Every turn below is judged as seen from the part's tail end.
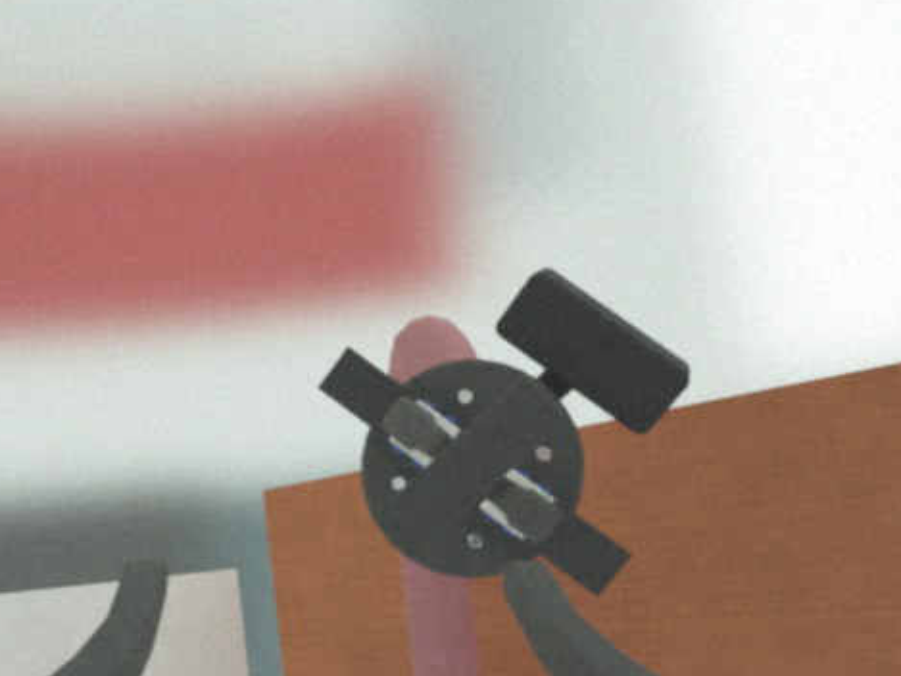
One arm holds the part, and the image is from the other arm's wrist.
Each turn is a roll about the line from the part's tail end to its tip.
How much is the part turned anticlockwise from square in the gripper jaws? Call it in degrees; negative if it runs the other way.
10

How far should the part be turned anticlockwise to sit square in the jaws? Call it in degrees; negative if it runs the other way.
-10
